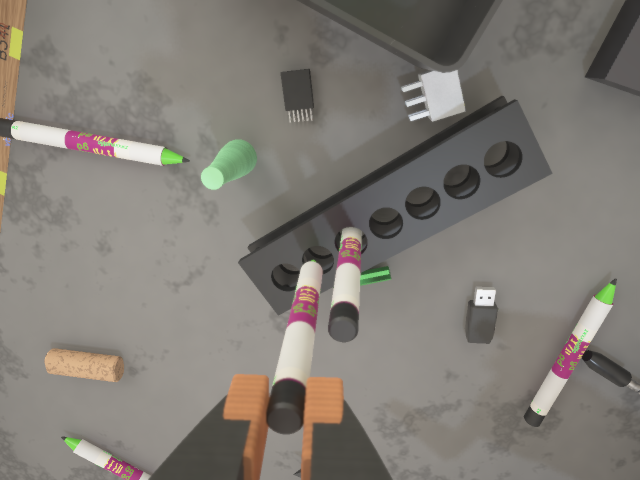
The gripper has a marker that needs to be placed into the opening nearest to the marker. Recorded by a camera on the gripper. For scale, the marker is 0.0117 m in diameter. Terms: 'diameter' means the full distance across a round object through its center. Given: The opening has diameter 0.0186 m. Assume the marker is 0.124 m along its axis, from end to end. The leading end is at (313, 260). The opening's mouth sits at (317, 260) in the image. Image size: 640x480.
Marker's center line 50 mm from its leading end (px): (306, 302)
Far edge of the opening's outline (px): (314, 274)
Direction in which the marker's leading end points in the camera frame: [0.06, -0.32, 0.94]
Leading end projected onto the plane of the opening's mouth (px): (314, 256)

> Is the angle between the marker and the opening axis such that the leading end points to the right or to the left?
Left

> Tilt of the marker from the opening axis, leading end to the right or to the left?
Left

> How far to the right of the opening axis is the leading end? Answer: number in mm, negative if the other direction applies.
-2.4

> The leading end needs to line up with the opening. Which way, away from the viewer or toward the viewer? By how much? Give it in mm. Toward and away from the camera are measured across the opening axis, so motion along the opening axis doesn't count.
Away, 1.8 mm

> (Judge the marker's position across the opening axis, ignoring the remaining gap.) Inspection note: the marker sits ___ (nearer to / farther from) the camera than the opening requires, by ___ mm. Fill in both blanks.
Nearer to, 1.8 mm

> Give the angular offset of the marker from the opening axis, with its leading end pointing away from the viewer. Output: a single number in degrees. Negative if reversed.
+4

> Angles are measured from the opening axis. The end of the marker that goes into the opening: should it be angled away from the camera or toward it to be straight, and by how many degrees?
Toward the camera, 4°
